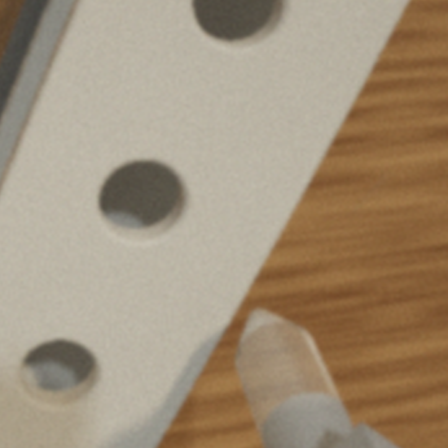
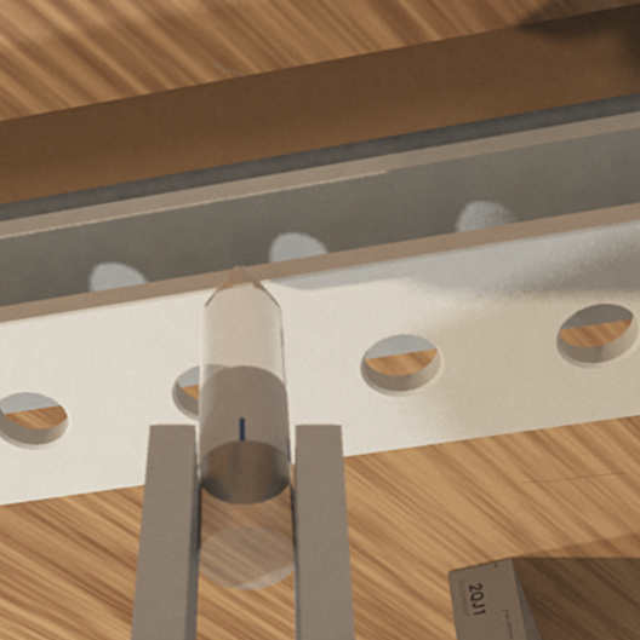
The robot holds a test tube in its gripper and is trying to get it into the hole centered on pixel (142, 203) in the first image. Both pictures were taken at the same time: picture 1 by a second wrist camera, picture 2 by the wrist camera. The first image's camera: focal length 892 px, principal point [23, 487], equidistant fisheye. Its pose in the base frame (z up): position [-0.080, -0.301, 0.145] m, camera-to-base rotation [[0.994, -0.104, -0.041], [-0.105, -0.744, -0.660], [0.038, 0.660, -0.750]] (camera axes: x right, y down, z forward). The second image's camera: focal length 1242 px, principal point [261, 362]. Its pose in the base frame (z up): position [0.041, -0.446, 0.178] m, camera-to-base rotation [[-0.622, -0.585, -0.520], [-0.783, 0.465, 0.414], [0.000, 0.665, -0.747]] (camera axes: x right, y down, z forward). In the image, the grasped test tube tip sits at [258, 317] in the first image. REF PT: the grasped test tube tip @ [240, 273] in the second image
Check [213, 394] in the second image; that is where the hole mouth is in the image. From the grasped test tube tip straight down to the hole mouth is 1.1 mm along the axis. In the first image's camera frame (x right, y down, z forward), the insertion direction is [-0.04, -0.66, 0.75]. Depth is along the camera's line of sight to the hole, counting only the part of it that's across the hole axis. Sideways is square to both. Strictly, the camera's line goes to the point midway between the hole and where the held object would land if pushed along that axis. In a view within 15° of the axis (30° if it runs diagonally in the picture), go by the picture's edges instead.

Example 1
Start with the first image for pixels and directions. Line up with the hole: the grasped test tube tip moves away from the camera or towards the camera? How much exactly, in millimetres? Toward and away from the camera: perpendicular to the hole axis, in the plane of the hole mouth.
25.0 mm towards
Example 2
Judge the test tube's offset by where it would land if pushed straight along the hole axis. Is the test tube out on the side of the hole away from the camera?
Yes
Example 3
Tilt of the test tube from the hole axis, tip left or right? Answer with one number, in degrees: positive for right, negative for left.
1.5
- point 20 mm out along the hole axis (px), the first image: [167, 268]
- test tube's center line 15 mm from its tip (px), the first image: [282, 374]
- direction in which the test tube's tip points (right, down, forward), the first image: [-0.02, -0.68, 0.74]
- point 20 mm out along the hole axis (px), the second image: [209, 483]
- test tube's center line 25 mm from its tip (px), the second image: [243, 386]
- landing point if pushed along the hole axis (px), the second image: [240, 268]
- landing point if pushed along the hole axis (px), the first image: [256, 313]
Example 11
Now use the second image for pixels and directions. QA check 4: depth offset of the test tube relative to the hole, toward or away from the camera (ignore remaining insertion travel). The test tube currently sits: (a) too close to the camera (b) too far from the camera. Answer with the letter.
a
